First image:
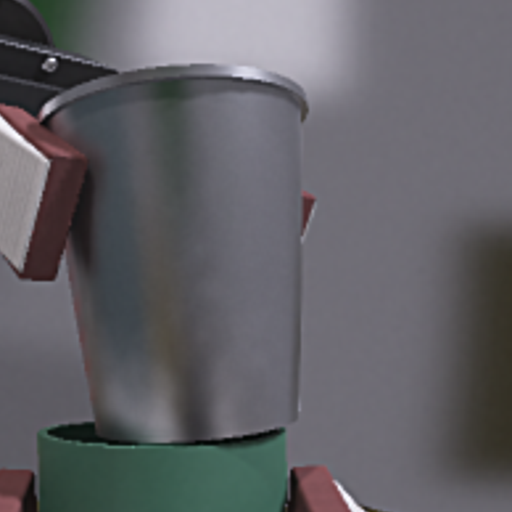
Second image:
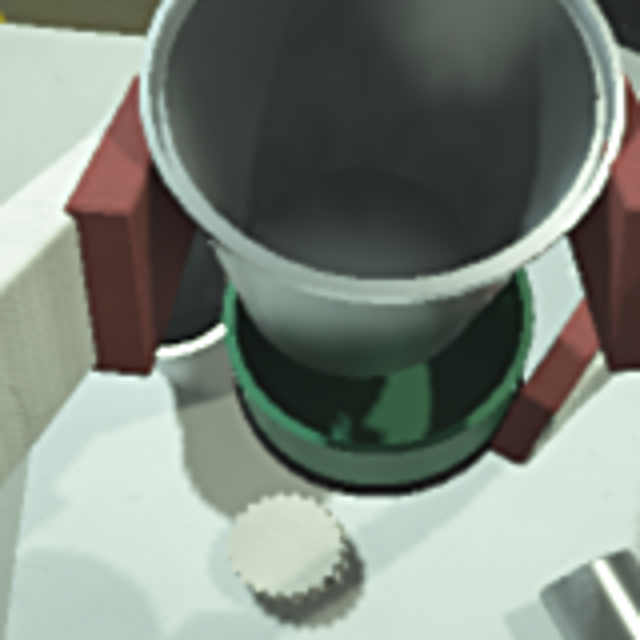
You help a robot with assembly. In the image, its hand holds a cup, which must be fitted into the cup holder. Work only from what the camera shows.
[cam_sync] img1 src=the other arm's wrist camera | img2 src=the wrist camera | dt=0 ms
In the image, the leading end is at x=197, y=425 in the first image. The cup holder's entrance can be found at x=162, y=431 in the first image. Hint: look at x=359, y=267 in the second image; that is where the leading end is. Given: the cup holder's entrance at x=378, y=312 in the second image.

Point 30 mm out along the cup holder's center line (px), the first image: x=160, y=276
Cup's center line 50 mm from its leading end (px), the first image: x=176, y=163
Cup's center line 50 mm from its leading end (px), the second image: x=379, y=113
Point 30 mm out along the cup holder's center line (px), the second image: x=378, y=235
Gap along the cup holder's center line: 1.4 mm
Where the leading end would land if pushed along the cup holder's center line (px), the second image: x=360, y=270
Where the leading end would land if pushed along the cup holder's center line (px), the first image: x=197, y=433
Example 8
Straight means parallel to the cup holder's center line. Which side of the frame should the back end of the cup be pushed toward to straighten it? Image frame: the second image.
Left
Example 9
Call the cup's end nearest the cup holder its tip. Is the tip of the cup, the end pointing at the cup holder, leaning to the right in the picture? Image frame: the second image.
No
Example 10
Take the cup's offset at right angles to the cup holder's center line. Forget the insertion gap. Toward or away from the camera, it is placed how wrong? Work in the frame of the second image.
Too far away from the camera
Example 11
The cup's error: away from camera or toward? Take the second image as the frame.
Away from the camera.
